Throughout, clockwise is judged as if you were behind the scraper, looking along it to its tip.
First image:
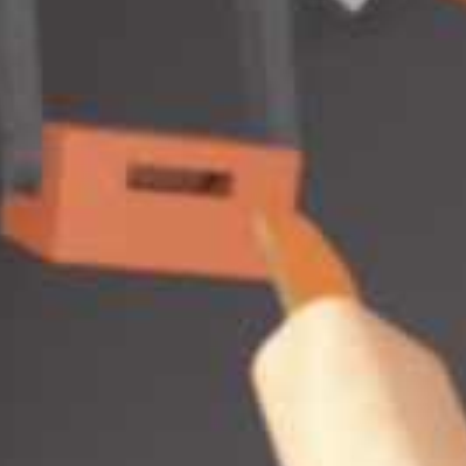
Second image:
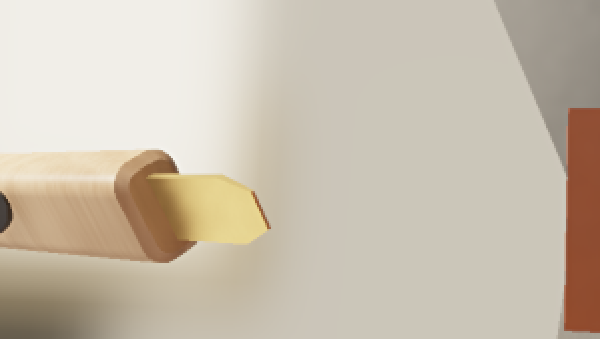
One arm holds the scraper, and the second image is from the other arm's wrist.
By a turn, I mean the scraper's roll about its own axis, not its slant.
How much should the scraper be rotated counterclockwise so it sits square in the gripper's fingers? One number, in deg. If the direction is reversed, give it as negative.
27

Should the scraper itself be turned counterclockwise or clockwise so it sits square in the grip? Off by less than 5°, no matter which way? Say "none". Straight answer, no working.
Counterclockwise
